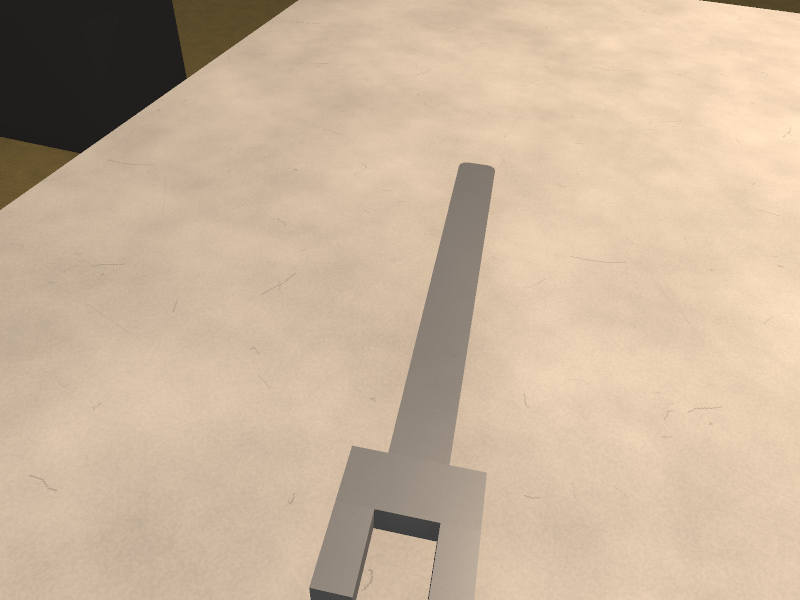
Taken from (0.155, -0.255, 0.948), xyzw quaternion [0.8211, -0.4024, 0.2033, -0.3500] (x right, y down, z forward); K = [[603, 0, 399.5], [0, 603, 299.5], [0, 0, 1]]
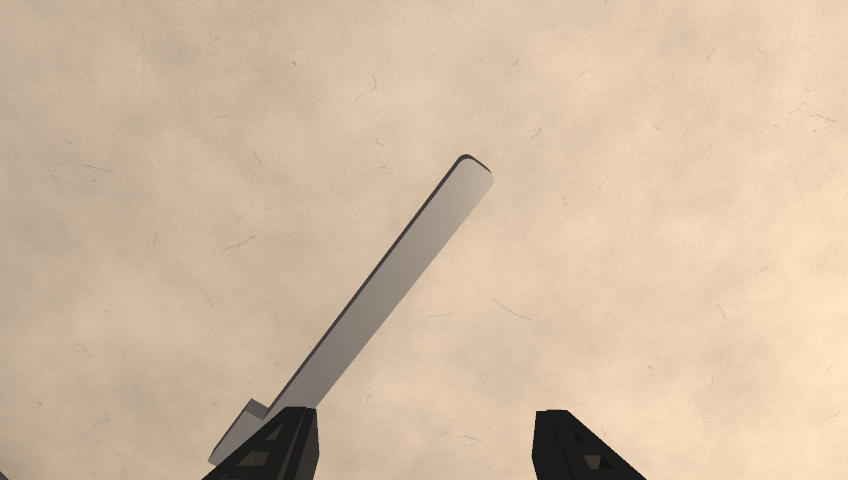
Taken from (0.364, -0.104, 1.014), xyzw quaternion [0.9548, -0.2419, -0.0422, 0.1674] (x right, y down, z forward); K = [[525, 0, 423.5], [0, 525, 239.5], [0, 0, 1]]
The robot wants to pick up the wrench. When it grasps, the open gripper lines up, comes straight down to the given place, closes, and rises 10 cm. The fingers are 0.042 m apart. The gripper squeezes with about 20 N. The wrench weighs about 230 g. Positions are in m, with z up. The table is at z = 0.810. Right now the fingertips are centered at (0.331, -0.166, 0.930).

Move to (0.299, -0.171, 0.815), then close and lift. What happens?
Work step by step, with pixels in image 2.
Open fingertips: (312, 281) and (414, 282)
Their height above the table: 0.005 m
Way in: a finger hits the wrench at (417, 274).
Answer: A finger hits the wrench on the way in.
